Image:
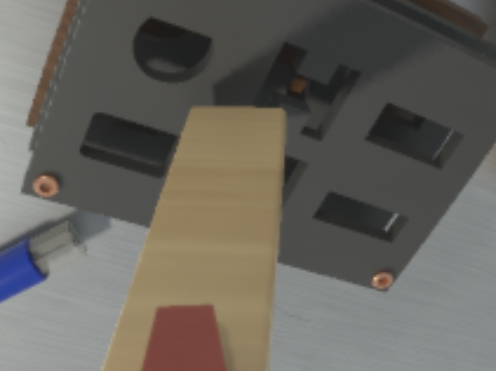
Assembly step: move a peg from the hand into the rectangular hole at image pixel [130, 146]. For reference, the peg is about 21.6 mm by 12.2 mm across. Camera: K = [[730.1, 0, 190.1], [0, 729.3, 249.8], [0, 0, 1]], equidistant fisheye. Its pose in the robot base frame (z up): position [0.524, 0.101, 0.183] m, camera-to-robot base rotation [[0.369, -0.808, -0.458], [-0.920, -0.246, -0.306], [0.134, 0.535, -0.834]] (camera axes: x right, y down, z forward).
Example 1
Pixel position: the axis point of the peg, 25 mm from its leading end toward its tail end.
(227, 185)

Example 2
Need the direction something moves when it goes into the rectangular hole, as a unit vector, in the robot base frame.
[0.15, 0.00, -0.99]

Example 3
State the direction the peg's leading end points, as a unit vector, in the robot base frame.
[0.14, -0.24, -0.96]

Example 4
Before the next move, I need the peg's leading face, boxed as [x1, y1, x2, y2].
[189, 106, 285, 156]

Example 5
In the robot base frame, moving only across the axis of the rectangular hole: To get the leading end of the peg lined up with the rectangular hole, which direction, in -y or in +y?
+y

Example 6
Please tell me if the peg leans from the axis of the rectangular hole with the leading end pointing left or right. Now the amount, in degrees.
12° right

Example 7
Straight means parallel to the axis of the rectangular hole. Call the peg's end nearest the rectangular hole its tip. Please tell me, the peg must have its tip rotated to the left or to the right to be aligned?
To the left.

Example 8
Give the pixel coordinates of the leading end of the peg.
(237, 131)

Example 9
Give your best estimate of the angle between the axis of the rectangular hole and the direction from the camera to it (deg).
32

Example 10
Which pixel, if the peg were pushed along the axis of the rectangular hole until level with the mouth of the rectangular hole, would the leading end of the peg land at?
(232, 110)

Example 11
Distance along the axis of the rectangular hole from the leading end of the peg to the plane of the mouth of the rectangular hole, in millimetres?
9.8 mm

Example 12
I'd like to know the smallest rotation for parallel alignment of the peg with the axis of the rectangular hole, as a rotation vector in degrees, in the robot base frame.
[14, 0, 2]

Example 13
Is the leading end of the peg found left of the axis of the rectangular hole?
no

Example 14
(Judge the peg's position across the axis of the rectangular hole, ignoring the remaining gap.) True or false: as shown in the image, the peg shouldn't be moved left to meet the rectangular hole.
False

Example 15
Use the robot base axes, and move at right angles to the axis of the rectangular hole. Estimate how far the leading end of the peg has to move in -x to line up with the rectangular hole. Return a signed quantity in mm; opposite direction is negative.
+17.7

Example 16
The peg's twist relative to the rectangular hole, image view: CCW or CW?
CCW

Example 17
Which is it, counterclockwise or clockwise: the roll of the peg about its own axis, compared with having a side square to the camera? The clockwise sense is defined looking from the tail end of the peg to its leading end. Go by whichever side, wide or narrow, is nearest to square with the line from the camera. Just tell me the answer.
counterclockwise

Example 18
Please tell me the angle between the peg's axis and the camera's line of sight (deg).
26

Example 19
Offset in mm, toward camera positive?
6.3 mm

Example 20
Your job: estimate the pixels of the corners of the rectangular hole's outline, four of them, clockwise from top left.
(94, 110), (183, 137), (163, 179), (77, 154)

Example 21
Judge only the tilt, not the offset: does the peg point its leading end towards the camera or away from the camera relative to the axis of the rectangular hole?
away
